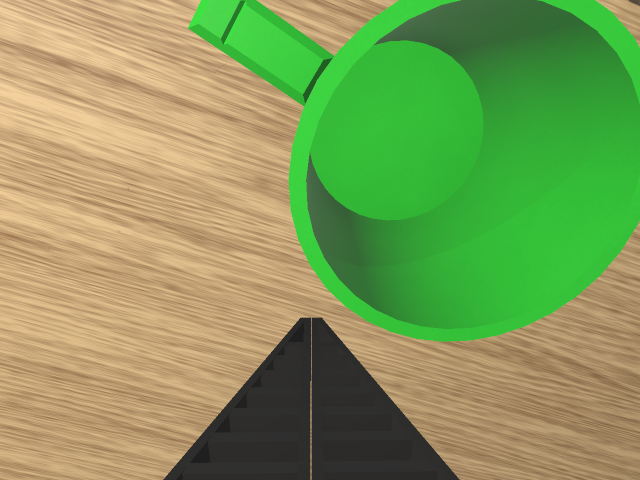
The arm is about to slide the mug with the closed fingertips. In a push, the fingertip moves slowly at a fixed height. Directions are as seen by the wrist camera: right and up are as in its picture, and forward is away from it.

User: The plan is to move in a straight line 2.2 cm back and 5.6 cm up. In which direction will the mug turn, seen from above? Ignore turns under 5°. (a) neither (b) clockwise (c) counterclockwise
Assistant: b
